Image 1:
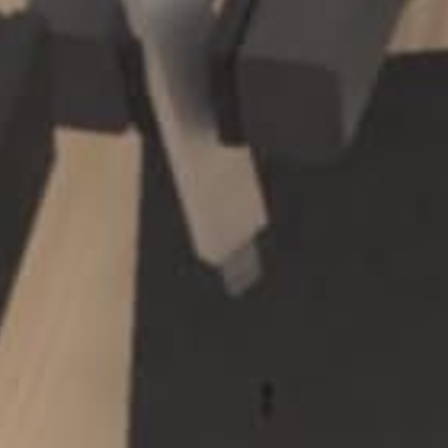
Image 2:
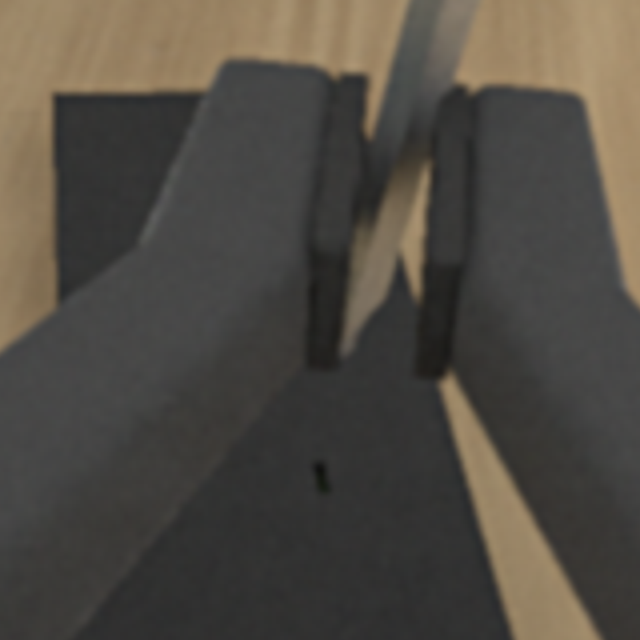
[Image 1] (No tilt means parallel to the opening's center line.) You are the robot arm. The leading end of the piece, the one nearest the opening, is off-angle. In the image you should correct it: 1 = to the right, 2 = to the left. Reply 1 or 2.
2
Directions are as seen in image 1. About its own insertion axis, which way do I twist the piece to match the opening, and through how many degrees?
Counterclockwise, through 42 degrees.
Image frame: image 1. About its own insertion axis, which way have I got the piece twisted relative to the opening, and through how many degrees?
Clockwise, through 42 degrees.
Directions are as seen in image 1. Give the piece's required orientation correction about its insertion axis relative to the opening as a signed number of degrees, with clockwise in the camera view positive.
-42°
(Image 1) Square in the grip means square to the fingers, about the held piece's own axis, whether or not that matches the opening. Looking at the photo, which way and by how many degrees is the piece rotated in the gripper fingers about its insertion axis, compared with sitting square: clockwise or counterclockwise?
clockwise, 28°
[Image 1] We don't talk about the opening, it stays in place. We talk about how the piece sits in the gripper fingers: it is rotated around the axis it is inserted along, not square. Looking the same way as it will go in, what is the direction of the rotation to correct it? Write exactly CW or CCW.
CCW
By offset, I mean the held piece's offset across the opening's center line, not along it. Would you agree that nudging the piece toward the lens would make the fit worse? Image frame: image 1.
No
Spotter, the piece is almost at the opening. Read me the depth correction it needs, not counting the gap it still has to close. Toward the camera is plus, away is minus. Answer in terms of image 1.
+1.3 mm
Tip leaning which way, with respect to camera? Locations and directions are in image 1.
Toward the camera.
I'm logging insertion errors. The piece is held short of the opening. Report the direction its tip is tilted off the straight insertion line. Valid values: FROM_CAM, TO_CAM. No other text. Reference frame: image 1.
TO_CAM
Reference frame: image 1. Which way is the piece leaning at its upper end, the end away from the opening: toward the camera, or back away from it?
Back away from it
